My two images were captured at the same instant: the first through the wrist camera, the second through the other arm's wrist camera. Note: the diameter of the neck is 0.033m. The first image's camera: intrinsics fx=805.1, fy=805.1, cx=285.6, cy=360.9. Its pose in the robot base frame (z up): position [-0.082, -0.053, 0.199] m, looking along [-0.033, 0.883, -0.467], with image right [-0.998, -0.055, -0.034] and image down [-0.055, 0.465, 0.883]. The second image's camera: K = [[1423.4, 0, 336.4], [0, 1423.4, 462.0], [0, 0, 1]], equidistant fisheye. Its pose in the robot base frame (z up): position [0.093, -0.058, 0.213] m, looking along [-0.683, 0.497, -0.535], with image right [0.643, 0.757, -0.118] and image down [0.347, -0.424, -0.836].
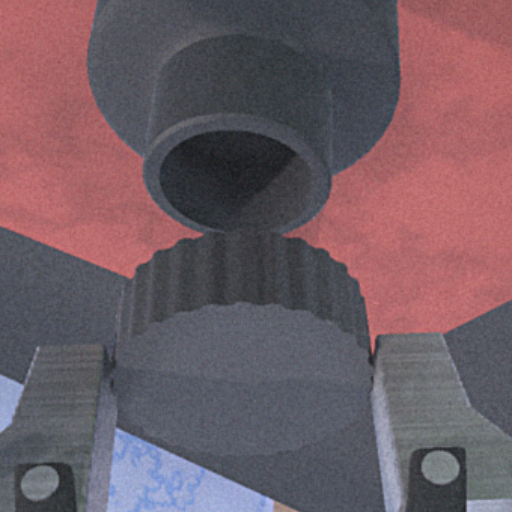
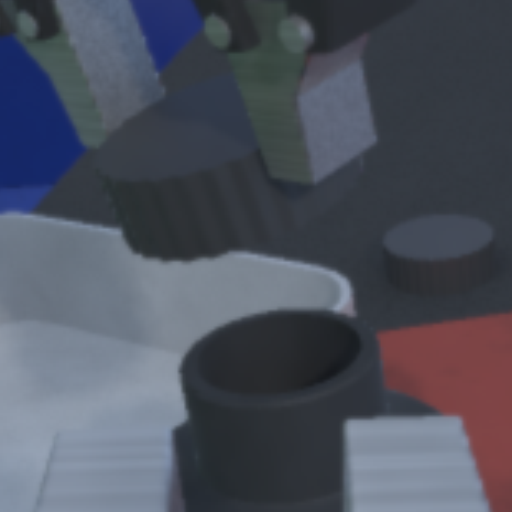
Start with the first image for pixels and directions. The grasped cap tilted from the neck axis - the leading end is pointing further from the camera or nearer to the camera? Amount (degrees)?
Further, 10°

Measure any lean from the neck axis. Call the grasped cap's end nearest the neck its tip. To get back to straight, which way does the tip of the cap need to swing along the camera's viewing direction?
Toward the camera

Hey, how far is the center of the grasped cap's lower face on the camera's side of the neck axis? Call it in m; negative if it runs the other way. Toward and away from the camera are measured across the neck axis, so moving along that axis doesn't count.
0.001

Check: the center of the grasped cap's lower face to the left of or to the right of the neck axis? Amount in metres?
Right, 0.003 m

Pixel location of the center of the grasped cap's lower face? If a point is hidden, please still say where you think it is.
(242, 319)

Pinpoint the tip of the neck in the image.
(237, 185)

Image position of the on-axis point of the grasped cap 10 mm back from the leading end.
(243, 369)

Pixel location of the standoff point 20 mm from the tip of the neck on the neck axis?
(229, 282)

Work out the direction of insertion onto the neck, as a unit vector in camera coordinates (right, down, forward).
[0.03, -0.88, 0.47]

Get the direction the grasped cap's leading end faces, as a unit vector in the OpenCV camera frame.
[-0.04, -0.80, 0.60]

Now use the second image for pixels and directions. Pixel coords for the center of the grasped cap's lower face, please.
(242, 195)

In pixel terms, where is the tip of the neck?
(278, 352)

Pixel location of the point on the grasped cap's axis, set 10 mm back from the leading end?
(221, 139)

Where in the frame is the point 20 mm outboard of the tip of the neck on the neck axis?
(261, 240)

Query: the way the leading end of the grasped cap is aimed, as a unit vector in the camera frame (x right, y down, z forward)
[0.28, 0.78, 0.56]

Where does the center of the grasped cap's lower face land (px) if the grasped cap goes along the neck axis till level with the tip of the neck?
(266, 349)

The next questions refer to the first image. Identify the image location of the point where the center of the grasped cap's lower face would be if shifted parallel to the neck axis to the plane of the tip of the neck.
(251, 185)

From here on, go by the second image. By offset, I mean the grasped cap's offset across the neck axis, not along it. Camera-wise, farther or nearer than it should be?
Farther

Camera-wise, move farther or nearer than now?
Nearer
